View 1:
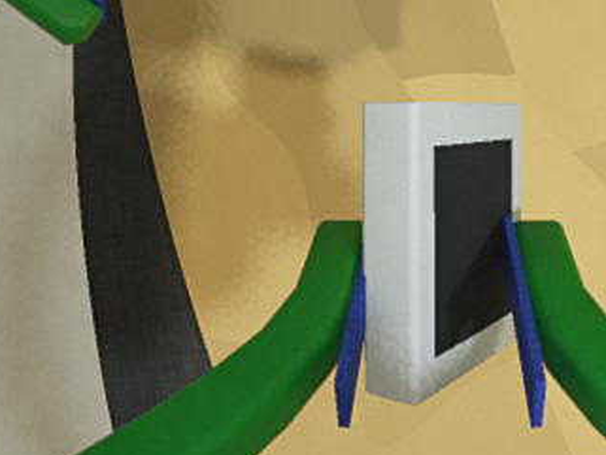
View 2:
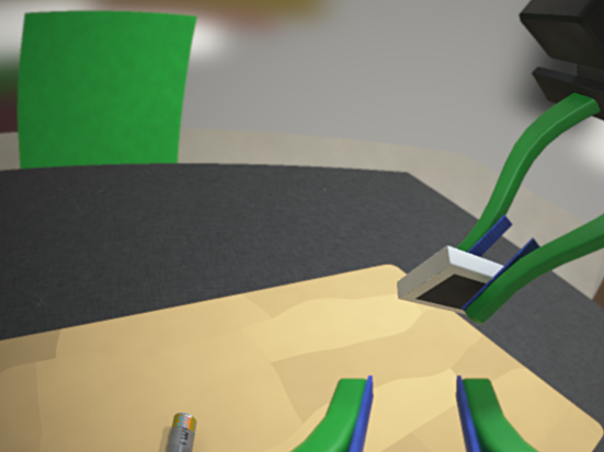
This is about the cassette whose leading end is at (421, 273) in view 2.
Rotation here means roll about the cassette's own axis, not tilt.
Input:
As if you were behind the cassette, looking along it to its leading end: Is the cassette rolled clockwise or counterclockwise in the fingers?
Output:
Counterclockwise
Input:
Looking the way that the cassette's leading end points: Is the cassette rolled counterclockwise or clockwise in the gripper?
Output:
Counterclockwise
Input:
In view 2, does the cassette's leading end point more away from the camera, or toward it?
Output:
Toward
